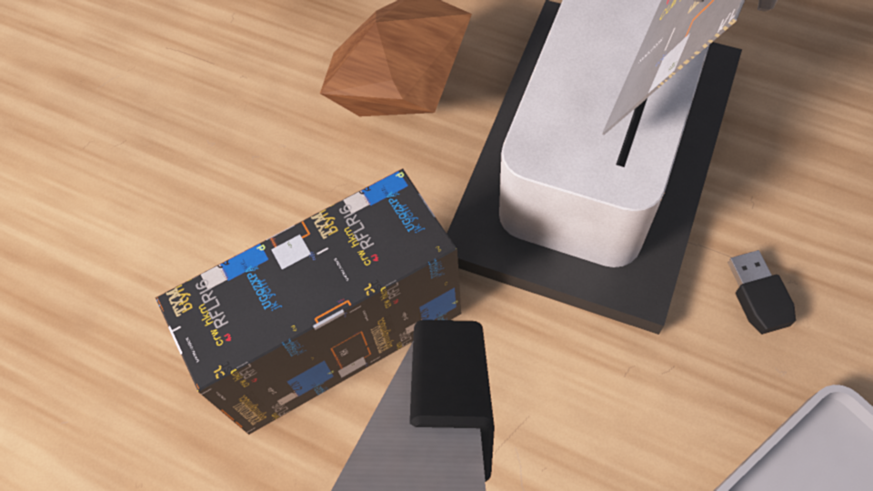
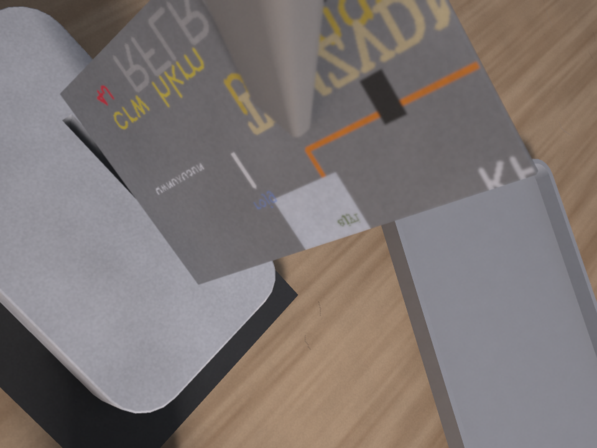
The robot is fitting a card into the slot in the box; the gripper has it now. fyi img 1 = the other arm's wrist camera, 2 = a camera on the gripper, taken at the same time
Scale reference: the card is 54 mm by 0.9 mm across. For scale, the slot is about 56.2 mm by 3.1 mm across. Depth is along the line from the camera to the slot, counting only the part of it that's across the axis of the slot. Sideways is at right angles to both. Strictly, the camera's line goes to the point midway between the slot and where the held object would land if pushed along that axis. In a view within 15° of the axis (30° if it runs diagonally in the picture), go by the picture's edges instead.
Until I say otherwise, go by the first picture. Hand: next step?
Swing the card's back end 16° left and 12° to the far side, pivoting on its leading end. Roll it 3° counterclockwise, as seen from its back end. Shift the card 6.2 mm right. Then guide it straight in.
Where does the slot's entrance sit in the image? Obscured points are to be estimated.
[641, 102]
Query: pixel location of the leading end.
[632, 66]
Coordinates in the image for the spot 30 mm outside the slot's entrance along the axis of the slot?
[658, 46]
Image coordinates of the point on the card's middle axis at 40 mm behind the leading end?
[686, 13]
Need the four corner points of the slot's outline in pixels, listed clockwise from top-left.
[657, 42], [665, 44], [624, 167], [615, 165]
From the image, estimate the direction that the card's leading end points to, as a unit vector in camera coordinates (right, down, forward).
[-0.15, 0.17, 0.97]
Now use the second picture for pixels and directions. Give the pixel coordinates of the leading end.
[133, 193]
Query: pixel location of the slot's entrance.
[142, 197]
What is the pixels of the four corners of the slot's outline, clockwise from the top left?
[62, 120], [71, 113], [218, 270], [210, 278]
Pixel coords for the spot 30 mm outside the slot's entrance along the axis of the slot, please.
[164, 160]
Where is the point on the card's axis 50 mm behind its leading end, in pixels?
[271, 109]
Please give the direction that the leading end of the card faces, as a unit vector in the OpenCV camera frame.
[-0.68, 0.26, 0.68]
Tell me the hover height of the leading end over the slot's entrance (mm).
16.8 mm
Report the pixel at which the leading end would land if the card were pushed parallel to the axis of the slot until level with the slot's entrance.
[123, 210]
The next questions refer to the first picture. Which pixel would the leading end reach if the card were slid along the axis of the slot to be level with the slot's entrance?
[624, 96]
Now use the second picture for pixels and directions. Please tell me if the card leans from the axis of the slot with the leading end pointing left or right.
Left
